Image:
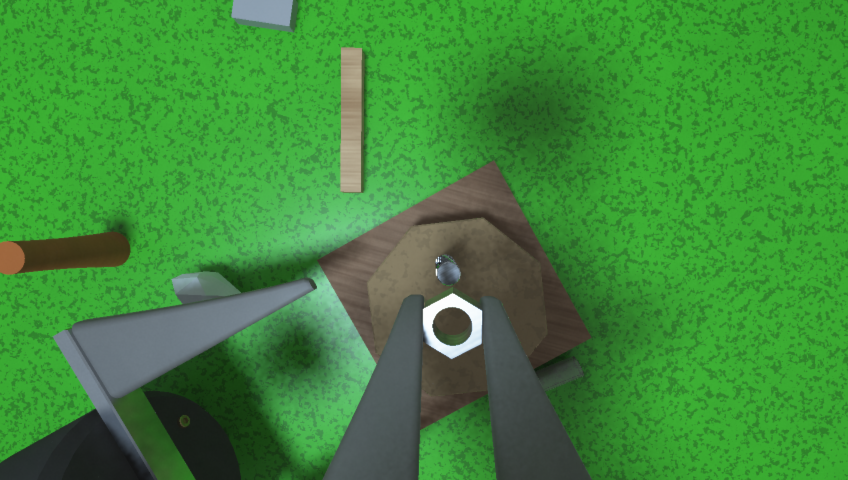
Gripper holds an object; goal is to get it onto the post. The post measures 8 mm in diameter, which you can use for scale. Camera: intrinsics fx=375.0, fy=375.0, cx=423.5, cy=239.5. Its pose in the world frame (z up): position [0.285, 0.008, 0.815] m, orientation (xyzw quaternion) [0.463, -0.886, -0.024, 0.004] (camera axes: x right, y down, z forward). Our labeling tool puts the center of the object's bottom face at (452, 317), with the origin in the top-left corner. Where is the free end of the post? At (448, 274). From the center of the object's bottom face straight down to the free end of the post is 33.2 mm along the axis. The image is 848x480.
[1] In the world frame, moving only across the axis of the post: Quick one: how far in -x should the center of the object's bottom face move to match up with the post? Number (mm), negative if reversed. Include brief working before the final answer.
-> Move right ≈ 0.8 mm, along [-0.57, -0.82, 0.00]
Move down in the image ≈ -5.8 mm, along [-0.82, 0.57, 0.00]
x: 0.8 × -0.57 + -5.8 × -0.82 = 4.3 mm
Answer: -4.3

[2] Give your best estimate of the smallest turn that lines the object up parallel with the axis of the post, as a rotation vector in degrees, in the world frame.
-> [5, 1, 0]

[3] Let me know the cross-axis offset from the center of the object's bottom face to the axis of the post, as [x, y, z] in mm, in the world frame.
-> [4.3, -3.9, 0.0]

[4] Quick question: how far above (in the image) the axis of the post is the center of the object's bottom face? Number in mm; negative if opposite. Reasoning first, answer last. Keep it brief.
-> Leading end at (452, 317), post at (448, 274)
Gap along the axis ≈ 33.2 mm
Pushed straight on, it lands at (446, 291)
Its miss has a component of 17.6 px down in the image
Scale that way ≈ 3.05 px/mm
Offset = 17.6 / 3.05 = 5.8 mm
Answer: -5.8

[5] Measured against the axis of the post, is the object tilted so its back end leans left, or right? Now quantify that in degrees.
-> Left, 4 deg

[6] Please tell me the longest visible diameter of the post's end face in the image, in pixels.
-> 24 px

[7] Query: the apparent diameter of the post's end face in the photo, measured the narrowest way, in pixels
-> 23 px

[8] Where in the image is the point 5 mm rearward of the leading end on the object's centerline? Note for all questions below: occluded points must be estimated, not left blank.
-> (452, 323)

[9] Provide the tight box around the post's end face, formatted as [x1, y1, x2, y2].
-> [436, 262, 460, 285]

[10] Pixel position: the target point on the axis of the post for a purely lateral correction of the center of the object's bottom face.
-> (455, 292)

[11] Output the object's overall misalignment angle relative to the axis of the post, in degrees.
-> 5 deg
